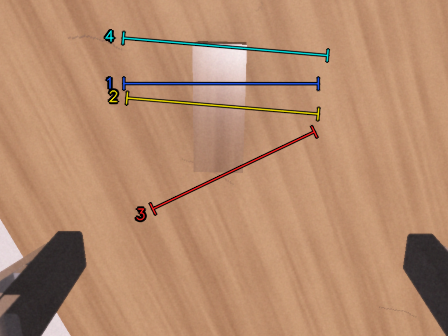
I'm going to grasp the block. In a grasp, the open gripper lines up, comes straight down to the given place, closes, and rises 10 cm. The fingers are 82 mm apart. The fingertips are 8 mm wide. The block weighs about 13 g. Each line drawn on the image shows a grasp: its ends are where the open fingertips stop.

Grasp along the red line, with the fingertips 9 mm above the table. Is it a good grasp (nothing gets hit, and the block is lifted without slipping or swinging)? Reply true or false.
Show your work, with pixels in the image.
Open fingertips: [152, 208] and [314, 131]
Way in: clear.
The fingers overlap it by 11 mm from their tips.
They meet a corner or a slope.
That's too steep for friction to hold.
Answer: false
